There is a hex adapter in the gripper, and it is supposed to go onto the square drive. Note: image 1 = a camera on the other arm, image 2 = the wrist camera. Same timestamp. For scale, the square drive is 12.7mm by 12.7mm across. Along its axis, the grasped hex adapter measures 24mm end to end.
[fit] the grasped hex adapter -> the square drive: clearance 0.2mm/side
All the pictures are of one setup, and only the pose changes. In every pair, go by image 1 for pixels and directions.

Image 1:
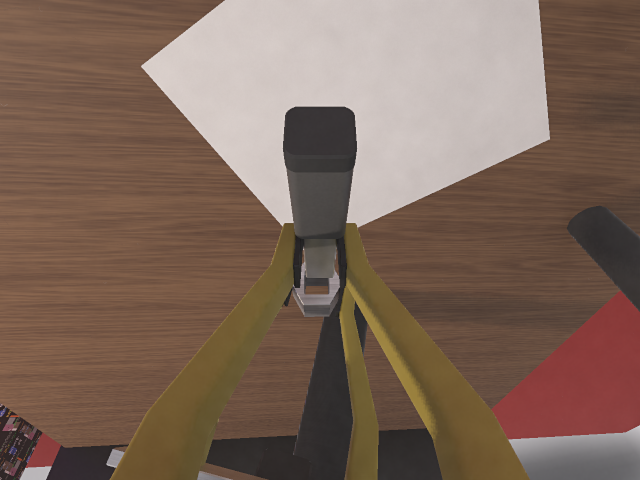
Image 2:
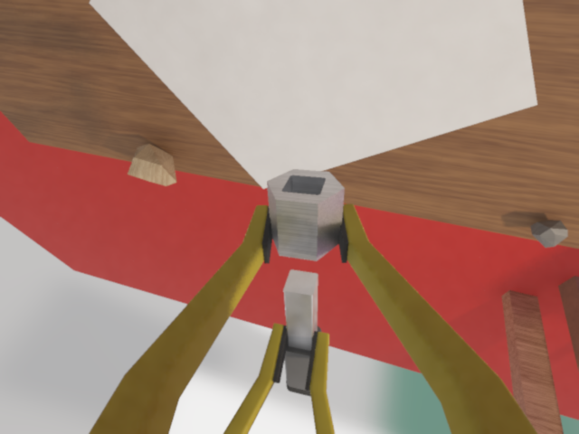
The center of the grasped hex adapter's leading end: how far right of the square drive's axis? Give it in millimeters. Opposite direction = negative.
-1.7
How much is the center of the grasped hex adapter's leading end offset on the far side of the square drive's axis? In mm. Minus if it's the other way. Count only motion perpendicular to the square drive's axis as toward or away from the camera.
0.7
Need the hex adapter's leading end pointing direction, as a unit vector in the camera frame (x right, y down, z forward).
[0.01, -0.46, -0.89]
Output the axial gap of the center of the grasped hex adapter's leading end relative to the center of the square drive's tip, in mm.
23.3 mm

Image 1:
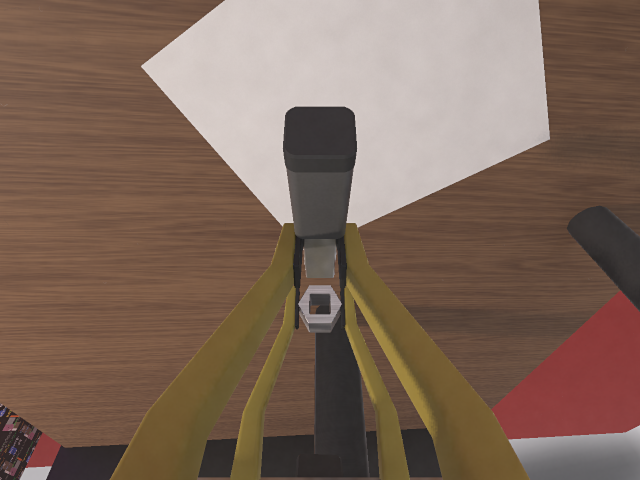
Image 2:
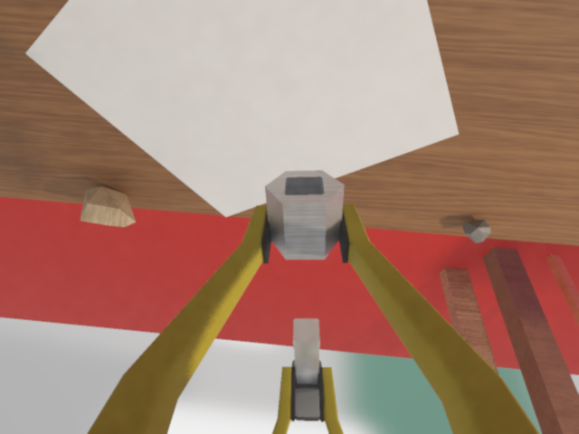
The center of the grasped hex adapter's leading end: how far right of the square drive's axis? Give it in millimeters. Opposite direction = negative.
0.0
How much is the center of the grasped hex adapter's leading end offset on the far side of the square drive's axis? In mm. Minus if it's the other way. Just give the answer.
0.0
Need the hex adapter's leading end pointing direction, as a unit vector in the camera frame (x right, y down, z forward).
[0.00, -0.48, -0.88]
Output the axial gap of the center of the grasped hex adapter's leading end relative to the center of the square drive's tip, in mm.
57.0 mm

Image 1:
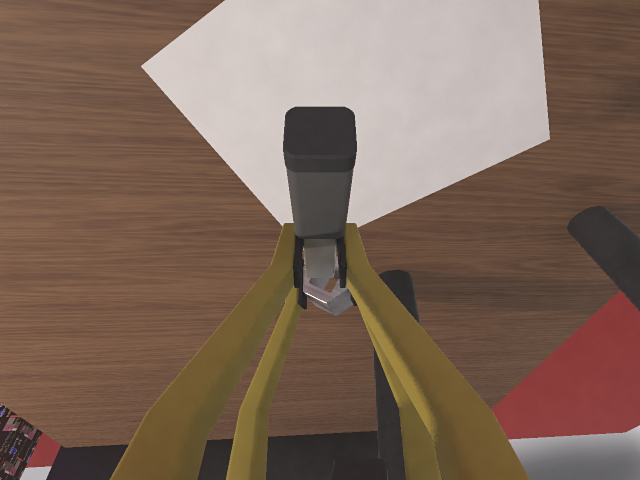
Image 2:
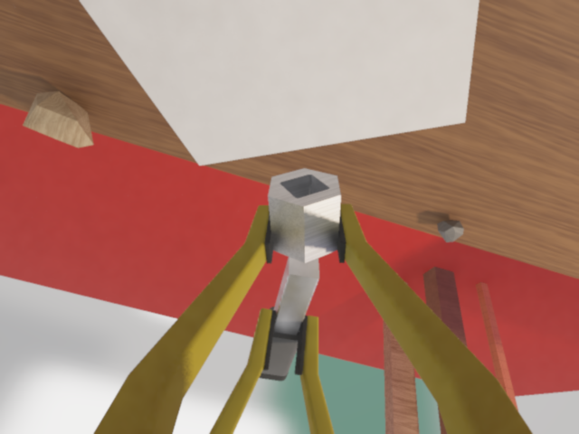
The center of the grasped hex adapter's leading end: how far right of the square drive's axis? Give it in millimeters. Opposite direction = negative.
2.8
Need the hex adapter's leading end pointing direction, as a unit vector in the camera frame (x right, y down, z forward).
[-0.24, -0.45, -0.86]
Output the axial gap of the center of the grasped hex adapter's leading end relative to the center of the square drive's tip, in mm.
13.6 mm

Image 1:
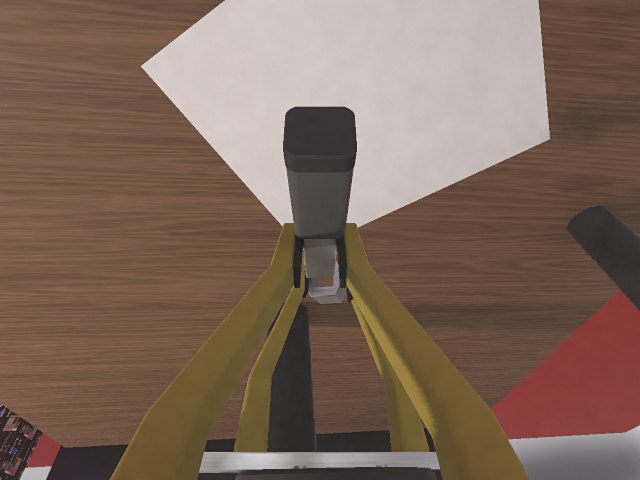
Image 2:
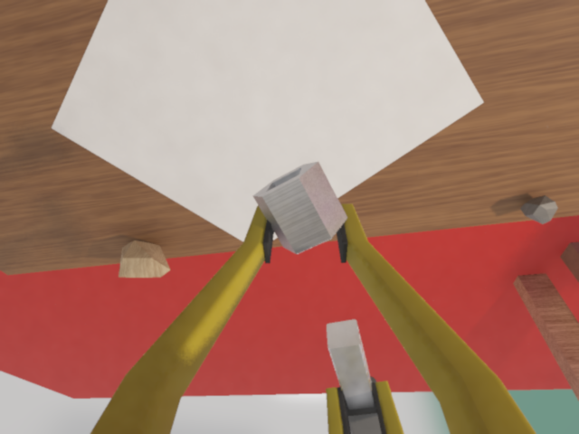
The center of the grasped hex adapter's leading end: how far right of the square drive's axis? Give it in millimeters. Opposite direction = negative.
1.2
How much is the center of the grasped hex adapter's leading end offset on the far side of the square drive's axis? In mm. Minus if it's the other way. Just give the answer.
11.8
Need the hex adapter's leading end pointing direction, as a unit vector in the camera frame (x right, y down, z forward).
[-0.24, -0.35, -0.91]
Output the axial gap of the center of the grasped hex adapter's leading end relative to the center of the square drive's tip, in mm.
41.2 mm
